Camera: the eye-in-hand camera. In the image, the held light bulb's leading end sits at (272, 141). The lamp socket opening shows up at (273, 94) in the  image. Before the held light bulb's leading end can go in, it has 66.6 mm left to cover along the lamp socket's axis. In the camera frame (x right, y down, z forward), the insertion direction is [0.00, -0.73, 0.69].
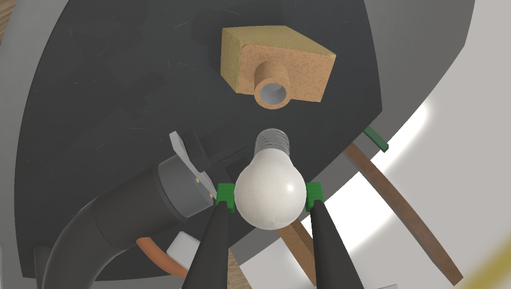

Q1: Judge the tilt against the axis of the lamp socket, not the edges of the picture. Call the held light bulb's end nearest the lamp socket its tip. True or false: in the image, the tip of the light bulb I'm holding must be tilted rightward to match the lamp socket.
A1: False

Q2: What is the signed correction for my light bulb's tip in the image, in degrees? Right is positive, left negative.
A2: -4°

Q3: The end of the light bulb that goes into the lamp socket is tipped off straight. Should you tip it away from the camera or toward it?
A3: toward

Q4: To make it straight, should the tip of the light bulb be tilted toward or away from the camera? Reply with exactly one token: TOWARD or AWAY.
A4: TOWARD

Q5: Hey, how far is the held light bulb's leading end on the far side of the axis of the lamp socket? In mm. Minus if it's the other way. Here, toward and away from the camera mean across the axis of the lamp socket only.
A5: -0.8

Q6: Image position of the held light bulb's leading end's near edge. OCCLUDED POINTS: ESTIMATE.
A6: (271, 128)

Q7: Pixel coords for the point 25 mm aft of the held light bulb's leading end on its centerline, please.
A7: (271, 162)

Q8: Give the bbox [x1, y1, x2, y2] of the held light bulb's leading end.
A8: [257, 128, 287, 153]

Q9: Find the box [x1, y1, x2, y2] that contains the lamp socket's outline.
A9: [260, 82, 286, 104]

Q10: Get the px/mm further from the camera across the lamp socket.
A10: 0.8

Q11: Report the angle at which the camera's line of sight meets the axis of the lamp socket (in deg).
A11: 34

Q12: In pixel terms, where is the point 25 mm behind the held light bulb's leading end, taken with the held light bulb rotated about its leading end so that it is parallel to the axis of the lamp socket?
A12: (274, 166)

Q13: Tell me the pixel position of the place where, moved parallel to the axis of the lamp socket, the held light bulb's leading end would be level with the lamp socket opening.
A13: (268, 94)
